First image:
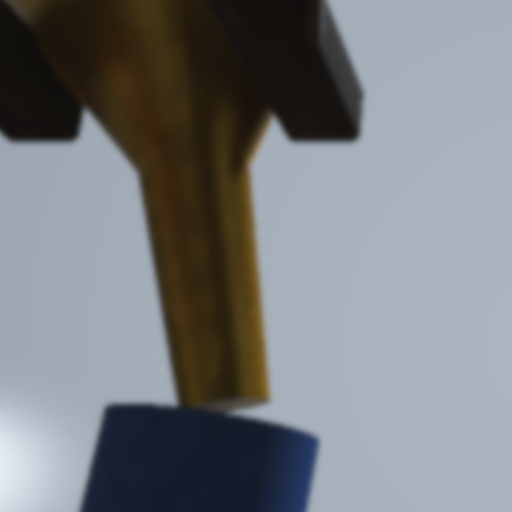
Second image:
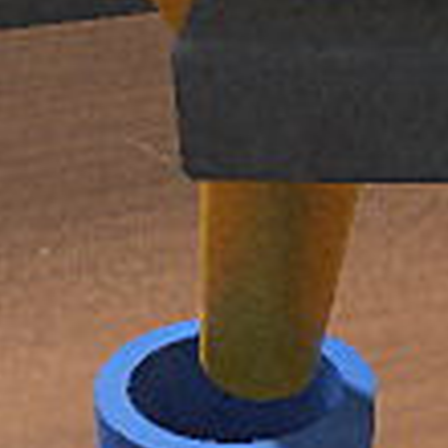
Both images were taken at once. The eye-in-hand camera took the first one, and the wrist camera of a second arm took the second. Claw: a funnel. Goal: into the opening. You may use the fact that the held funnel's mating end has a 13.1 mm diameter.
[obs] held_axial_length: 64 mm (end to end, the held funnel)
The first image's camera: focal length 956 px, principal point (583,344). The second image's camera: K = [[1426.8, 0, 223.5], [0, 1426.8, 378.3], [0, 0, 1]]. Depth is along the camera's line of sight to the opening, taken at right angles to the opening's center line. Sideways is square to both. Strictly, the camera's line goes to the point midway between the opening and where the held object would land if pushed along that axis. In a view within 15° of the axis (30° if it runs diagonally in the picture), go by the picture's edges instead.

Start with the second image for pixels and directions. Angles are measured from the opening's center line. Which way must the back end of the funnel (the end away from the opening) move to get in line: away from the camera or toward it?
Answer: Away from the camera
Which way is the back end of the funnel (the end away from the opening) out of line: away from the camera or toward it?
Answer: Toward it
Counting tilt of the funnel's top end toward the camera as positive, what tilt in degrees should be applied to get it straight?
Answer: -17°
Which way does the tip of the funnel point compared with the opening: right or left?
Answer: Left
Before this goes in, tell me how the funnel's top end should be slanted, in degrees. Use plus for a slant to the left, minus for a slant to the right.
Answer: +5°
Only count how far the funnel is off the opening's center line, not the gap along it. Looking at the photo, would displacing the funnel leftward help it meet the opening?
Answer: Yes
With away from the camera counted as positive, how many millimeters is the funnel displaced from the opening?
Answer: 1 mm
